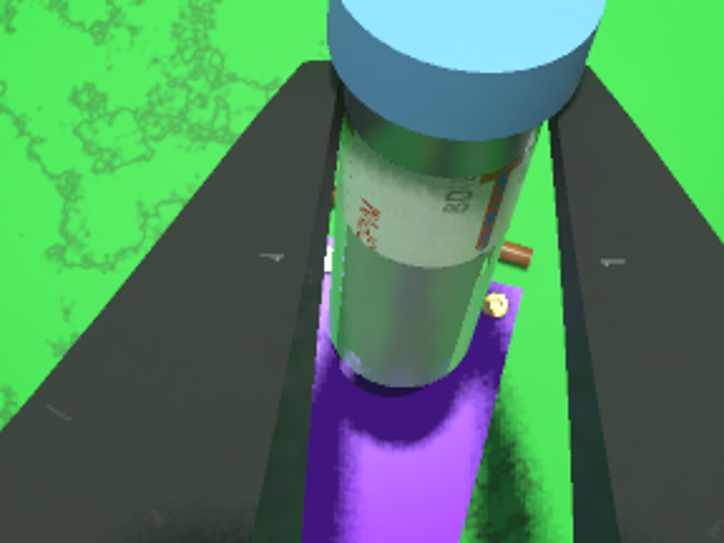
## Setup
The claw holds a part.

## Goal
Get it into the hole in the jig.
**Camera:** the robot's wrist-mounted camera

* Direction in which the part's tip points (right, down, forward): [-0.12, 0.57, 0.81]
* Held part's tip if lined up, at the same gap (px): [400, 317]
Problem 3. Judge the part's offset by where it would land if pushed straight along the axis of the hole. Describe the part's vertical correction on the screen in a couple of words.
Move it up
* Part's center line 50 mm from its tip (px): [431, 163]
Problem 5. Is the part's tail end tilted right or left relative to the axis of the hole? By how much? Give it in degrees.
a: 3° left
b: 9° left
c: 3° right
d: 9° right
c
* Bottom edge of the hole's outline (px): [391, 397]
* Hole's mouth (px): [391, 338]
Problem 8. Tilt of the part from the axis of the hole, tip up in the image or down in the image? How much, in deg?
Down, 22°
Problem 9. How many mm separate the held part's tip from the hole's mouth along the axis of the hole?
Can't tell exactly from nearly end-on: roughly 32 to 57 mm. A side view would help.
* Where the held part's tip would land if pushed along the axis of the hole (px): [391, 343]
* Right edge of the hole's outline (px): [450, 339]
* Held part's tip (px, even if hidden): [400, 323]
